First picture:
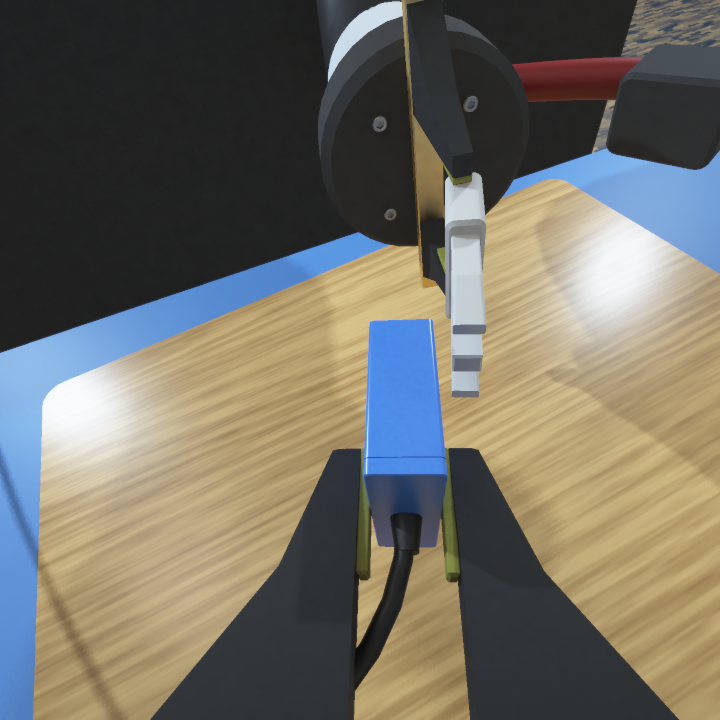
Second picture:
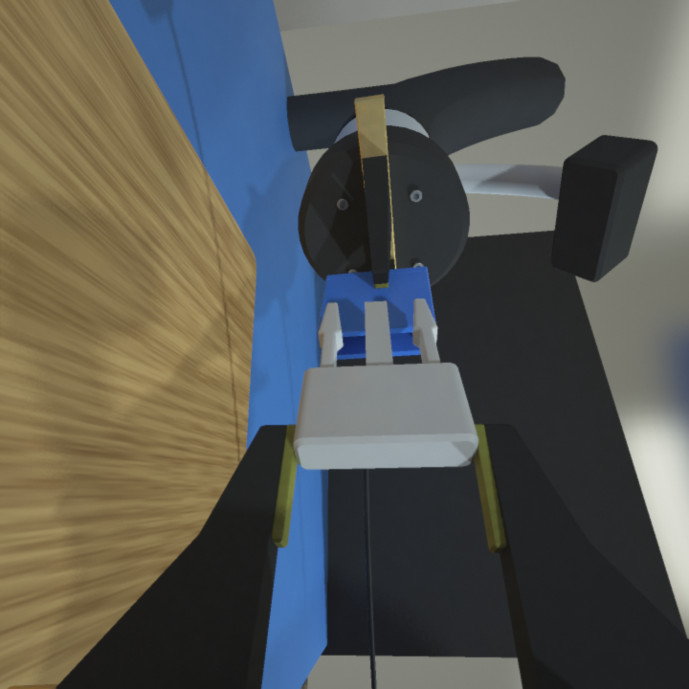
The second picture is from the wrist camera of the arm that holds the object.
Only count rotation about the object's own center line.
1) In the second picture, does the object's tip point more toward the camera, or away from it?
Away

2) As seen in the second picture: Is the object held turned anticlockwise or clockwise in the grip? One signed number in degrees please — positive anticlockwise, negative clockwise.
0.0

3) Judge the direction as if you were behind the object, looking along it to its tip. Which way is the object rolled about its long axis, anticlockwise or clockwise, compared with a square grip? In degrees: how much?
0.0°
